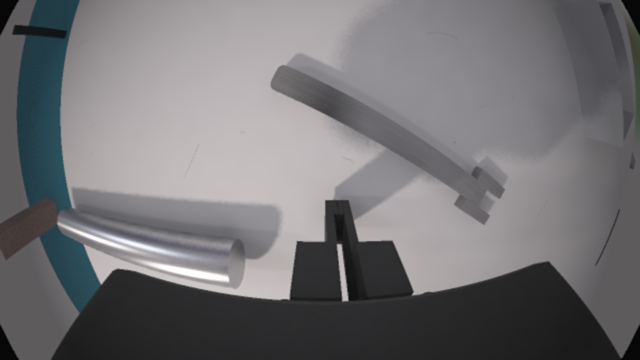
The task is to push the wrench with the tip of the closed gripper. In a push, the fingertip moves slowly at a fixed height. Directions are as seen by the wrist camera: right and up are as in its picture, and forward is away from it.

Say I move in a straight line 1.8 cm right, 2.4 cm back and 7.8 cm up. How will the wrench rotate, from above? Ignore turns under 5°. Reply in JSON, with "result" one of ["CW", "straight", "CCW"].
{"result": "CW"}

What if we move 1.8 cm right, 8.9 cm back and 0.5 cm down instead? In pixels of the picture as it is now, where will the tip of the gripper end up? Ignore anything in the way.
(464, 308)

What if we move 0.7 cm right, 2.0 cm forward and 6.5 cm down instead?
(342, 298)

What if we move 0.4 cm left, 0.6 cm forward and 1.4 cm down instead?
(329, 236)
